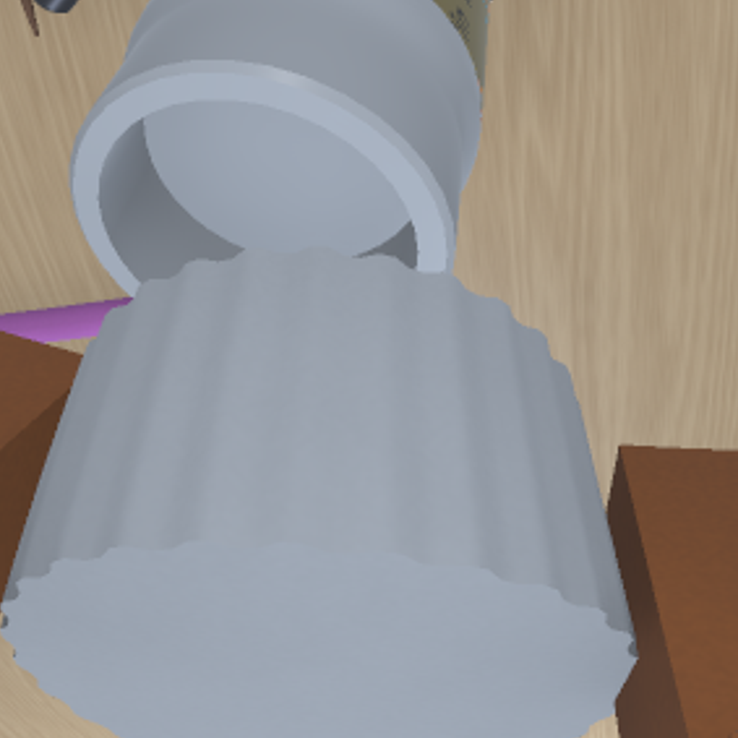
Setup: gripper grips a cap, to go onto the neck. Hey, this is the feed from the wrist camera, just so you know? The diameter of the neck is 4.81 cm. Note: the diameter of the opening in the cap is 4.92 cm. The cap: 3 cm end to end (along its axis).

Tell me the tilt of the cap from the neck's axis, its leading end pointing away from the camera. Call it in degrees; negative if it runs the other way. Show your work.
If it were straight, the cap would be seen about 57° from end-on
It's seen about 51° from end-on
Its rear end leans 57 - 51 = 6° closer to the camera, so its leading end points farther from the camera
So: 6
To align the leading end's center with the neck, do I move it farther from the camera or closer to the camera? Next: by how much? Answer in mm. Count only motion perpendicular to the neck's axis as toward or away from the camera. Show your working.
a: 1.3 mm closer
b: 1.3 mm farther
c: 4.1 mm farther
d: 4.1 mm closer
Leading end at (327, 440), neck at (252, 238)
Gap along the axis ≈ 22.0 mm
Pushed straight on, it lands at (355, 292)
Its miss has a component of 23.3 px farther from the camera
Scale that way ≈ 5.66 px/mm
Offset = 23.3 / 5.66 = 4.1 mm
So: d
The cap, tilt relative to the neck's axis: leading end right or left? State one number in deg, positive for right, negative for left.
-5
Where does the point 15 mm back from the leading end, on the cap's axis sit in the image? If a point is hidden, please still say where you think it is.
(322, 559)
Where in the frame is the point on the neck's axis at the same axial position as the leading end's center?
(204, 383)
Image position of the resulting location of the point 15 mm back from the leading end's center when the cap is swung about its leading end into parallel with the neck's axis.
(306, 564)
